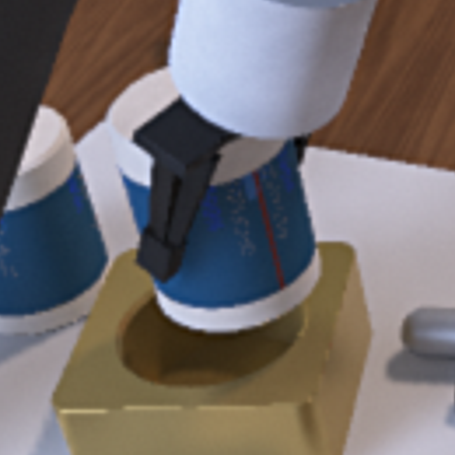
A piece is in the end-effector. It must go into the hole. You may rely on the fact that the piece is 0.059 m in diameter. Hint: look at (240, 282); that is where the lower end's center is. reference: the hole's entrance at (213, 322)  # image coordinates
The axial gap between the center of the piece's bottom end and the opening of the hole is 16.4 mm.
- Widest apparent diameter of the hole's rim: 189 px
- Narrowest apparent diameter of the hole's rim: 110 px
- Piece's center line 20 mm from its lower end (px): (229, 238)
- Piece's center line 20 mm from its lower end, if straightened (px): (229, 238)
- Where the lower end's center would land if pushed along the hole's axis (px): (249, 317)
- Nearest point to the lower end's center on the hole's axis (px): (203, 287)
